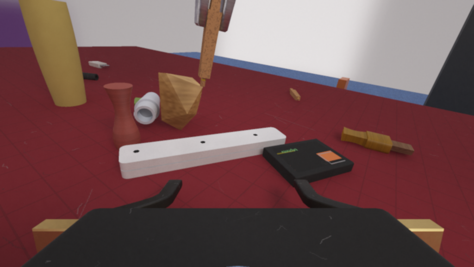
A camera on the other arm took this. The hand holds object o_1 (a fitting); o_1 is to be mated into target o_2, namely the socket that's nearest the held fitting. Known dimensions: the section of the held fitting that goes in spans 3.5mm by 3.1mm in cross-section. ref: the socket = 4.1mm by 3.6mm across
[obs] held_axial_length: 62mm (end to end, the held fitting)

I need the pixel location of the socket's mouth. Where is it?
[202, 142]

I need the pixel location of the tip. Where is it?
[202, 86]

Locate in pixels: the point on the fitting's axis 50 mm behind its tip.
[215, 4]

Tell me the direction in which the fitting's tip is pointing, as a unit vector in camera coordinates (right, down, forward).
[-0.22, 0.88, 0.43]

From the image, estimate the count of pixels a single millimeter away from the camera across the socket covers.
0.6

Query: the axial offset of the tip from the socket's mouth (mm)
43.9 mm

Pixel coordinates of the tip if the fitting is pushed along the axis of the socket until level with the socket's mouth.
[201, 141]

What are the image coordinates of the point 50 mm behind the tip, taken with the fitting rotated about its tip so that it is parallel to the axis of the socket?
[203, 1]

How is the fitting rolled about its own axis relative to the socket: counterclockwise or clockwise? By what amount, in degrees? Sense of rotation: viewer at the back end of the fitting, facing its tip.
Hard to tell from this view: somewhere between 27° clockwise and 62° counterclockwise. A closer look or another angle would help.

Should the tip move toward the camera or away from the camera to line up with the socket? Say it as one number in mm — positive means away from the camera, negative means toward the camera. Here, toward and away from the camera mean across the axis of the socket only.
-0.9

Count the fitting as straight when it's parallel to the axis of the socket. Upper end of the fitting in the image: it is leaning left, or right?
right

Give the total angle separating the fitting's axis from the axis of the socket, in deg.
8°
